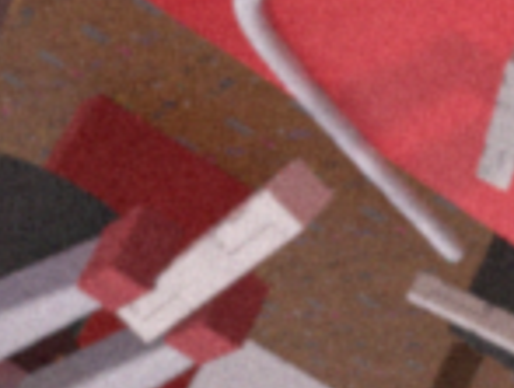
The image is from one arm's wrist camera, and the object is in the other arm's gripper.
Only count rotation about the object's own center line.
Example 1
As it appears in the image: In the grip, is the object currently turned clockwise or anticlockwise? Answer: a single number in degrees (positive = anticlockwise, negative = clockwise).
-17

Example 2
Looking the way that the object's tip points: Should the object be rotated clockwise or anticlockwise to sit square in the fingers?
clockwise

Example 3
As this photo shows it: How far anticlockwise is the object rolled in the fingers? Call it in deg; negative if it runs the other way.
-17

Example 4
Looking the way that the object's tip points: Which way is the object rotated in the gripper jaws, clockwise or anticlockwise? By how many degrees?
anticlockwise, 17°
